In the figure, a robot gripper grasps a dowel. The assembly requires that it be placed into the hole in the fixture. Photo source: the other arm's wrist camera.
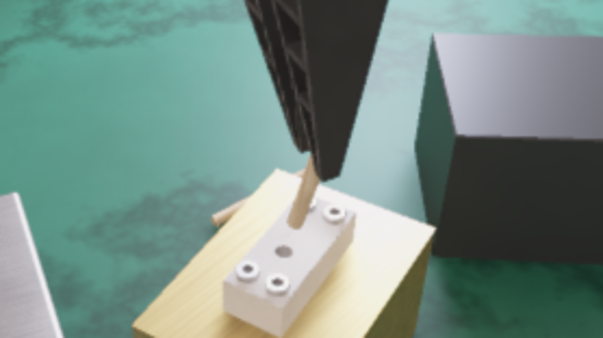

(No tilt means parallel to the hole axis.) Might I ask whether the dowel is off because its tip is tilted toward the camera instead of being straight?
No

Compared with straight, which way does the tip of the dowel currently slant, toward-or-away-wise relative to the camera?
Away from the camera

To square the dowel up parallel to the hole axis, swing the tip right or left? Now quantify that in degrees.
Right, 10°

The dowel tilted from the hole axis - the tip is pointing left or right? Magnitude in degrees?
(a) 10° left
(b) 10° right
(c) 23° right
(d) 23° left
a

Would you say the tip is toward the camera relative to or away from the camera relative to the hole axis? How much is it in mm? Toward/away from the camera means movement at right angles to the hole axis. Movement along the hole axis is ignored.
Toward, 6.4 mm

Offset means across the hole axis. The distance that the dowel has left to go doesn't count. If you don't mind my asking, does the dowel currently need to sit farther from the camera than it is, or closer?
farther

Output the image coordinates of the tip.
[294, 223]

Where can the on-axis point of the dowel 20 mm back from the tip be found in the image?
[312, 175]

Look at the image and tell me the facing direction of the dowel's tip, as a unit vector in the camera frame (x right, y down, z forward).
[-0.09, 0.63, 0.77]

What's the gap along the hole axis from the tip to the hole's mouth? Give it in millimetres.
16.6 mm

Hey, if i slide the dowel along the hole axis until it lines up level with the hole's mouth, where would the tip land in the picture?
[292, 269]

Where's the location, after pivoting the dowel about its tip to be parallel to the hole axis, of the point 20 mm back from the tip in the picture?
[298, 162]
